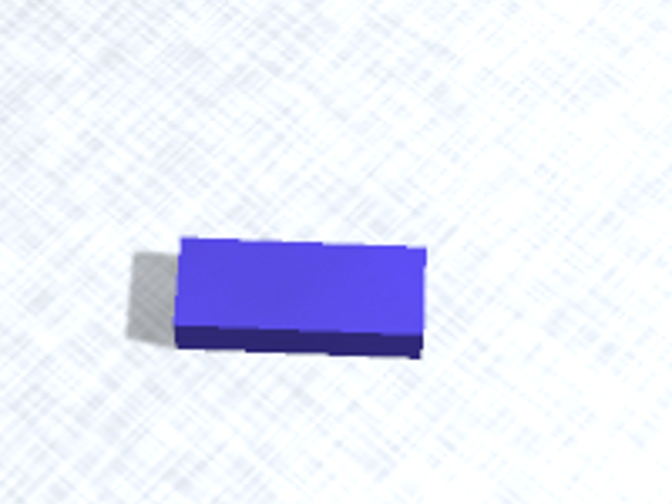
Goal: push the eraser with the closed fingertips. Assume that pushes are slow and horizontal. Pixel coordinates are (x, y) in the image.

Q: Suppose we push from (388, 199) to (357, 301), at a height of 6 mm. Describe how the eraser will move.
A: It slides, and turns clockwise by about 30° (seen from above).
